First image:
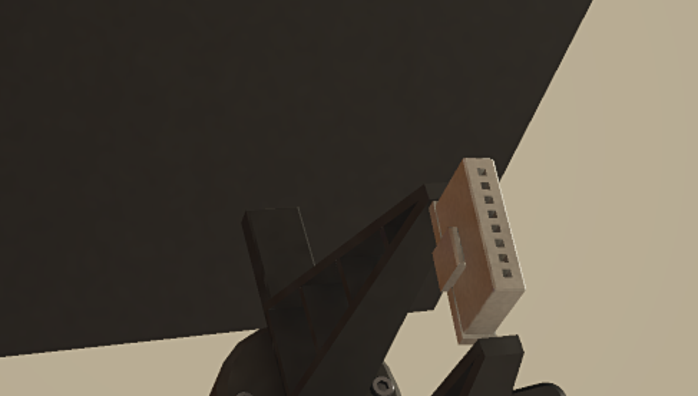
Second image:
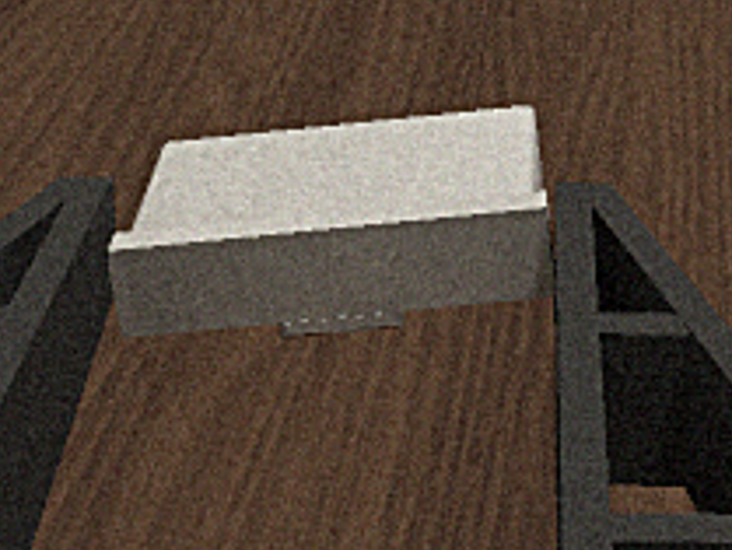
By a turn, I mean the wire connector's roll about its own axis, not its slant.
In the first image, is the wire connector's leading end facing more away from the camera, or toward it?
toward

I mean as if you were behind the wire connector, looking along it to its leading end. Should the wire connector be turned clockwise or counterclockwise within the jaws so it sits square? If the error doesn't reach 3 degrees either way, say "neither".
clockwise
